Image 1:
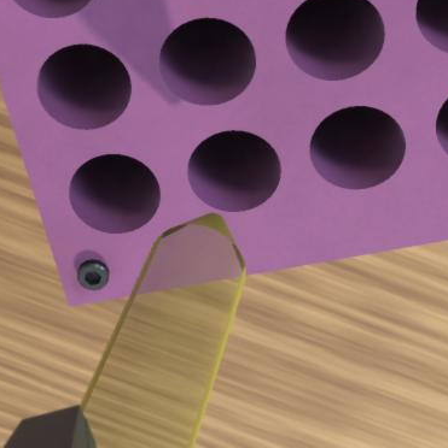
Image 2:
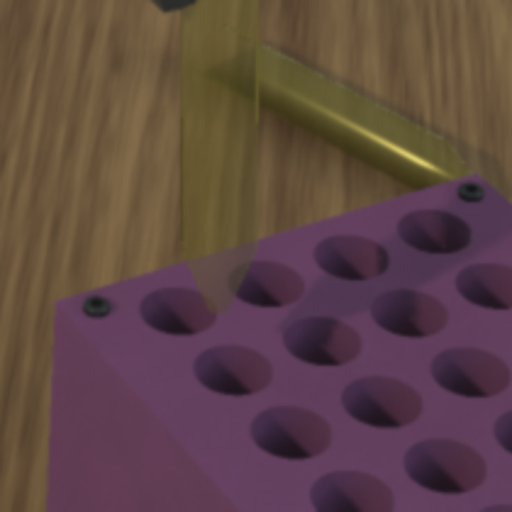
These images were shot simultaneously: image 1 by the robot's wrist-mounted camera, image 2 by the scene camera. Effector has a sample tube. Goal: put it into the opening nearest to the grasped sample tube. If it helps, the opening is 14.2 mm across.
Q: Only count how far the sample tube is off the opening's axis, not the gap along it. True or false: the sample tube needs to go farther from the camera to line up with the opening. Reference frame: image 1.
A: False
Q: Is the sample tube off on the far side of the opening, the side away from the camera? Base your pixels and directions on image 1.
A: Yes
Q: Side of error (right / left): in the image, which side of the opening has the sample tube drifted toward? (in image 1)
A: Left
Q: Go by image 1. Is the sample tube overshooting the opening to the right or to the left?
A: left
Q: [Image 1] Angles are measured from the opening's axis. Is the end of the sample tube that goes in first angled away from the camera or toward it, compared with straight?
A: away
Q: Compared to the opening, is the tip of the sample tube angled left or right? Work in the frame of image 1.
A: Right.
